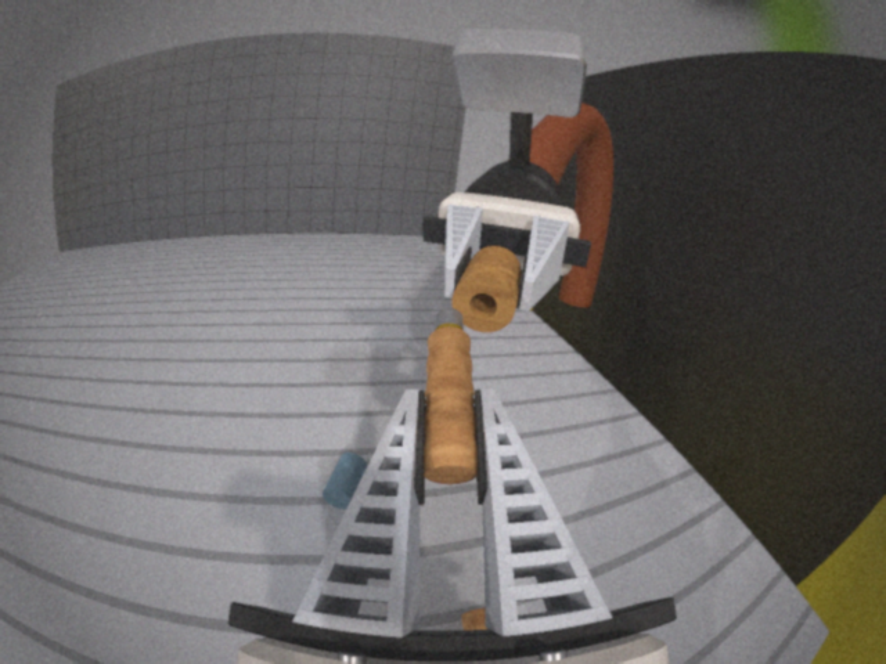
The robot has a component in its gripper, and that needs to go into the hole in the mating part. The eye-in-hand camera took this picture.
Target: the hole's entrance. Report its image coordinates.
(483, 305)
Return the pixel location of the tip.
(448, 318)
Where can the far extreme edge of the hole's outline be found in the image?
(478, 316)
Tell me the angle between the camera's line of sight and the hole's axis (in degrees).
31°
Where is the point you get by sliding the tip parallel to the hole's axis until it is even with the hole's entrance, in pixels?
(459, 297)
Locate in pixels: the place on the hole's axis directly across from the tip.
(475, 327)
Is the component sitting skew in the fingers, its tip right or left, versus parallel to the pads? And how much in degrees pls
0°
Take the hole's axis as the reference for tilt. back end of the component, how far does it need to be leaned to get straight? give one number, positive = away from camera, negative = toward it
-6°
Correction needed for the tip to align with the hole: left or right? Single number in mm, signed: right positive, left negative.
+9.5
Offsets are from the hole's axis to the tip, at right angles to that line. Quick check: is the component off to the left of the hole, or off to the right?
It's off to the left.
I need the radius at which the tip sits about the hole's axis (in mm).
9.5 mm
